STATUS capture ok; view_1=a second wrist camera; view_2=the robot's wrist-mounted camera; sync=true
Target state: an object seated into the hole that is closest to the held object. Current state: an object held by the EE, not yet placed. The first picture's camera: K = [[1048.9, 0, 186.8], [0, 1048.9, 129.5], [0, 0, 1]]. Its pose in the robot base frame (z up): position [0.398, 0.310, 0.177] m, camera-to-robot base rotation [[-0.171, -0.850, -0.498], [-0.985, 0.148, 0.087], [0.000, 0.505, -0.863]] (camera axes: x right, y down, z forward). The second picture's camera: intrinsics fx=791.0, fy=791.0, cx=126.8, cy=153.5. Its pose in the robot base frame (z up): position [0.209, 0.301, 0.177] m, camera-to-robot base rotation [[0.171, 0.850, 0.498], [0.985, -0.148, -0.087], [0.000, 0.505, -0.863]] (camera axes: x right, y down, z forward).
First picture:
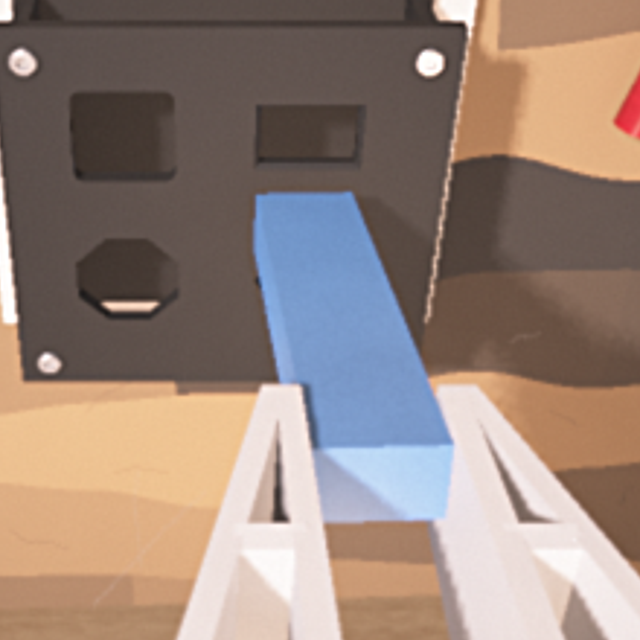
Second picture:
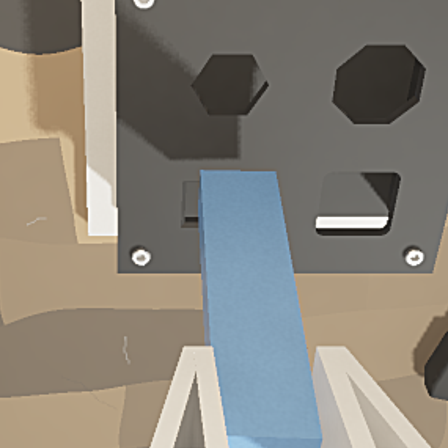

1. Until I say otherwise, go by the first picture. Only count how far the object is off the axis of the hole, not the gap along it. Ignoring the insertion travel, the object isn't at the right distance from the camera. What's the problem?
It's too far from the camera.
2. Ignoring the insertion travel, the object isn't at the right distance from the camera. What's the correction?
Bring it closer to the camera.
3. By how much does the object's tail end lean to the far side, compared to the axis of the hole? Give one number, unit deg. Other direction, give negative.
-7
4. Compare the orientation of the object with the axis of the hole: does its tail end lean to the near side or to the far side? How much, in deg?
near side, 7°
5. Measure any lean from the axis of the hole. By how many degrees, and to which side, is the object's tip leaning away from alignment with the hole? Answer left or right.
4 degrees, left
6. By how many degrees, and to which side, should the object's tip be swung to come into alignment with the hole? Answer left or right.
4 degrees, right
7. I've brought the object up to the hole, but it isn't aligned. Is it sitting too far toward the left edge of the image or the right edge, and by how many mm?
The left edge, 3.4 mm
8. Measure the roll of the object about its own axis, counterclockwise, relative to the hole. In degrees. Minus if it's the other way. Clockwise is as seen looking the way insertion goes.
0
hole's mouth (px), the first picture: [309, 137]
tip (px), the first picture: [302, 221]
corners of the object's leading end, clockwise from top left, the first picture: [255, 194], [351, 192], [348, 247], [254, 249]
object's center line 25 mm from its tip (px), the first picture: [327, 306]
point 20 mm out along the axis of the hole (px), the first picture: [323, 208]
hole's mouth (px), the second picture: [221, 204]
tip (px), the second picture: [236, 189]
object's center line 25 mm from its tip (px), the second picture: [246, 279]
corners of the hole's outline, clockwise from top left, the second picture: [186, 184], [259, 184], [255, 224], [184, 224]
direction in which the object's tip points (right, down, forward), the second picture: [0.04, -0.61, 0.79]
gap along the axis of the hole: 9.2 mm
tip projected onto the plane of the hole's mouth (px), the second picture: [230, 166]
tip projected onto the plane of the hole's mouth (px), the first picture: [297, 189]
